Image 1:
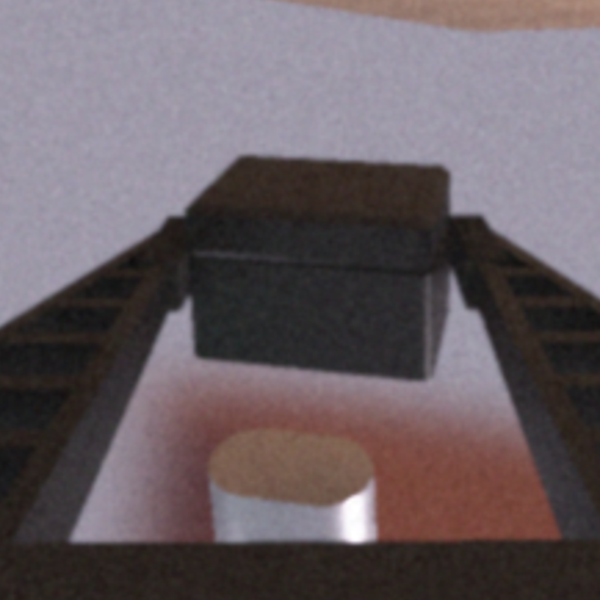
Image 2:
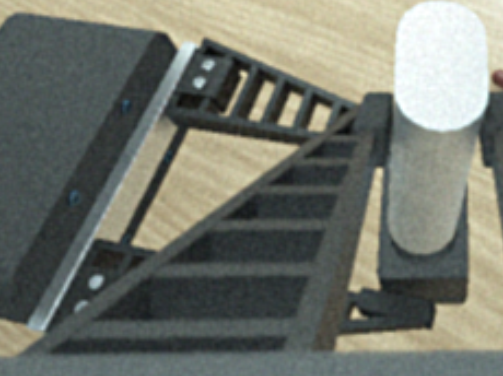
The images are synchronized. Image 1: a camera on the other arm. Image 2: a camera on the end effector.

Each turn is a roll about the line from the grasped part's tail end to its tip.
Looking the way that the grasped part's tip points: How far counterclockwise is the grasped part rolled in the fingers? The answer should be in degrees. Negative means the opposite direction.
0
